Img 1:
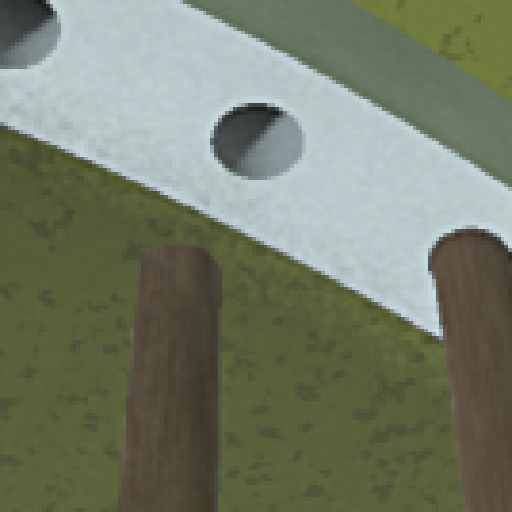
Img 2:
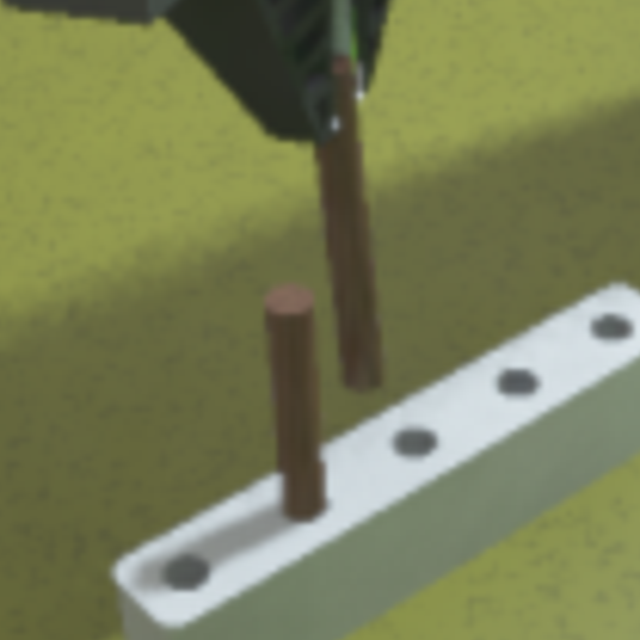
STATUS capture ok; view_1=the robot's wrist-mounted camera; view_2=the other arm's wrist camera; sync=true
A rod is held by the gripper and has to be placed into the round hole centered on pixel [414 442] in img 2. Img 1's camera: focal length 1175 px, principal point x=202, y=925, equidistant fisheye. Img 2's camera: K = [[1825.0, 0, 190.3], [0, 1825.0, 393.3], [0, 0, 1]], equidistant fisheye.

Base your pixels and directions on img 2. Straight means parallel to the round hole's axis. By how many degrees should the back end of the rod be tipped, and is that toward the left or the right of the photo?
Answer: 3°, toward the right.
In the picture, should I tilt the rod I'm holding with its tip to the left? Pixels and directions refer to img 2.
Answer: Yes
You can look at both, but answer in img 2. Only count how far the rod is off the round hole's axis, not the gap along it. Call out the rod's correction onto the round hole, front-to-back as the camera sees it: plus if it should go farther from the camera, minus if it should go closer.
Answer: -11 mm
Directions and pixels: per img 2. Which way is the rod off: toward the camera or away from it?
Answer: Away from the camera, 11 mm.
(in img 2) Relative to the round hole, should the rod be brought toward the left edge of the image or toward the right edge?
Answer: It should be brought toward the right edge.
